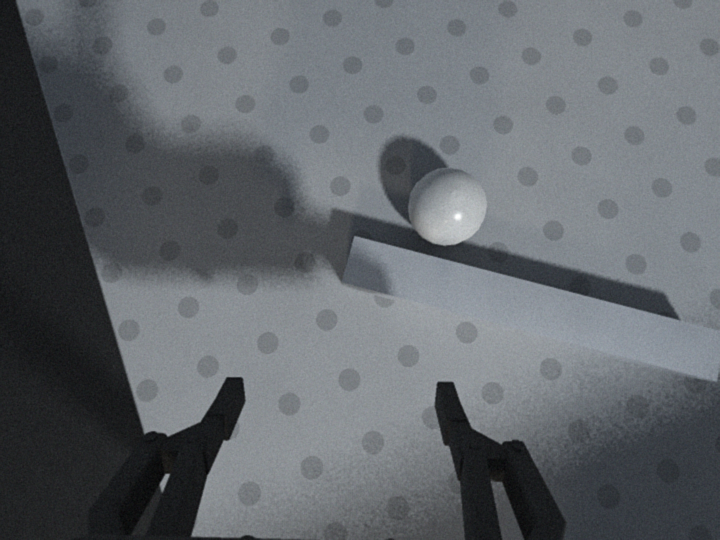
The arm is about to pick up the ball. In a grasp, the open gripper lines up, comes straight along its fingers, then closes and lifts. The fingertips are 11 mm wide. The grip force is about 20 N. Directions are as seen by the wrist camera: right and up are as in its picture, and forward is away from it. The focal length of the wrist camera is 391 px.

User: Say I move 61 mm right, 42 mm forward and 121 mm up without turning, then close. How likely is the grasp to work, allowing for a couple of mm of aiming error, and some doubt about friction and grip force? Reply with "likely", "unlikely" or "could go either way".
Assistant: unlikely

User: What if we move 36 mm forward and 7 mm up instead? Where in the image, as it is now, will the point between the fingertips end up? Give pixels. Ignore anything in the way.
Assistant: (343, 357)

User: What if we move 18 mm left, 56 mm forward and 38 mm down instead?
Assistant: (314, 426)

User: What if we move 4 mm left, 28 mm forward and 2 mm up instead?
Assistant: (335, 370)

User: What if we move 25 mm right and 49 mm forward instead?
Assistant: (387, 364)

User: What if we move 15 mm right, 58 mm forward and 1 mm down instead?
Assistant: (369, 363)

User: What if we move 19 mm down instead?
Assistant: (339, 434)

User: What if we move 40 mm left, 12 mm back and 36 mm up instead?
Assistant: (243, 313)

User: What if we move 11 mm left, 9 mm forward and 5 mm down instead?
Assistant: (317, 395)
